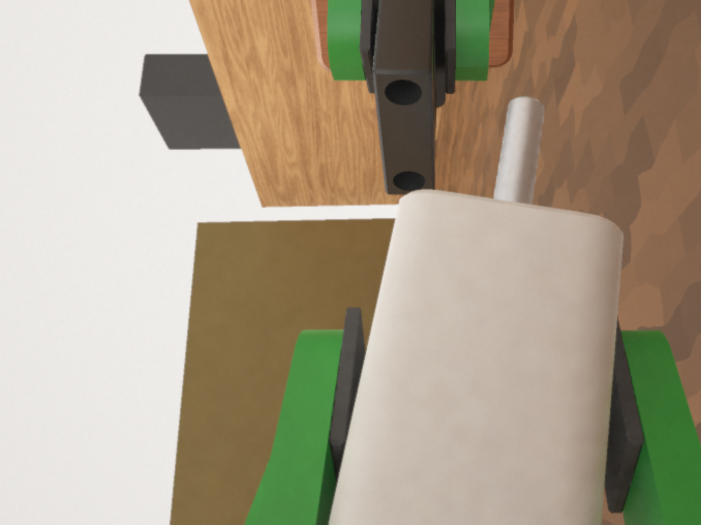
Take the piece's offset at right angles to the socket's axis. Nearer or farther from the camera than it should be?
nearer

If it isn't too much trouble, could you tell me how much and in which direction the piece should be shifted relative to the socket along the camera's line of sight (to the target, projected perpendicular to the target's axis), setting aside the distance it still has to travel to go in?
4 mm away from the camera

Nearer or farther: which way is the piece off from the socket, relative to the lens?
Nearer

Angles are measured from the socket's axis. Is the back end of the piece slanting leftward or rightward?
It slants leftward.

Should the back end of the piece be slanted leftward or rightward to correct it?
It should be slanted rightward.

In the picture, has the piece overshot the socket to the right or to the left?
It has overshot to the right.

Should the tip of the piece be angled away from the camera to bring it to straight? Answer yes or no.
yes

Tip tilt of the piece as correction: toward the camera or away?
As correction, the tip should be tilted 13° away from the camera.
